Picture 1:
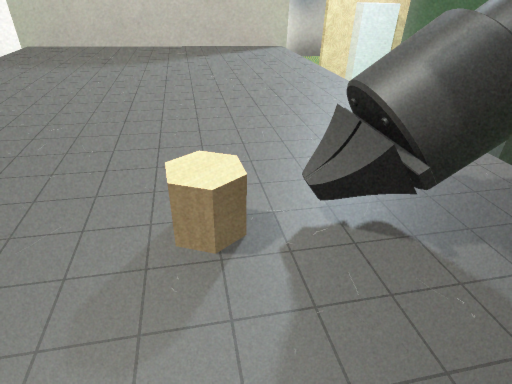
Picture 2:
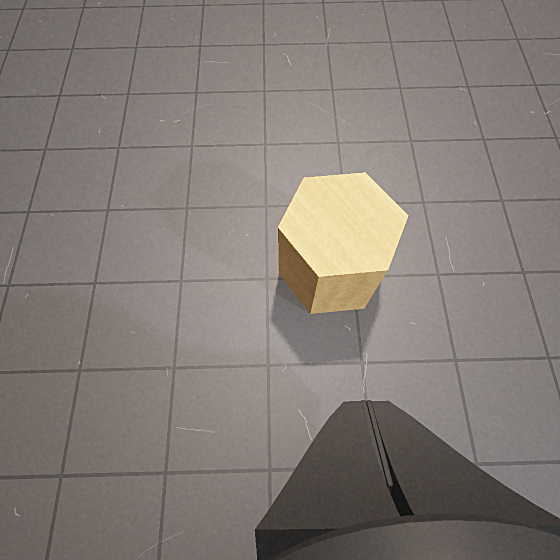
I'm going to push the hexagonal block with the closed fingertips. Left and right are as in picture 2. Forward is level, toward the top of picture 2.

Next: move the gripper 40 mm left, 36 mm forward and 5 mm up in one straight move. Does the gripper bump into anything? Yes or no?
No

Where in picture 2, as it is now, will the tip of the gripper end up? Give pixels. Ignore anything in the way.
(240, 304)

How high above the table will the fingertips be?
23 mm

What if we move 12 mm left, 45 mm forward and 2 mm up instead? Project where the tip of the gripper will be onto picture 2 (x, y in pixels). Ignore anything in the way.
(321, 281)

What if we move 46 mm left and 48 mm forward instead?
(226, 276)

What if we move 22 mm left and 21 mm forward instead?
(295, 348)

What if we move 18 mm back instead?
(368, 477)
